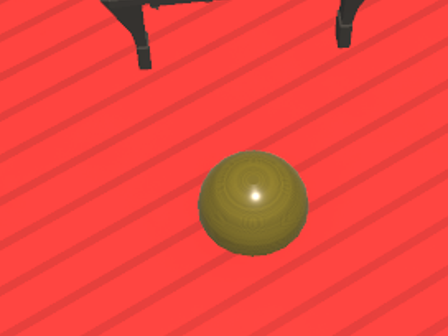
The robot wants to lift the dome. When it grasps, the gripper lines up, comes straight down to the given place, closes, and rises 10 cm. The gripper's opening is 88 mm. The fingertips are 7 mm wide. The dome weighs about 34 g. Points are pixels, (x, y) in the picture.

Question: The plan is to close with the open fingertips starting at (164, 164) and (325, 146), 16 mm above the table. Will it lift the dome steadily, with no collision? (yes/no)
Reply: no
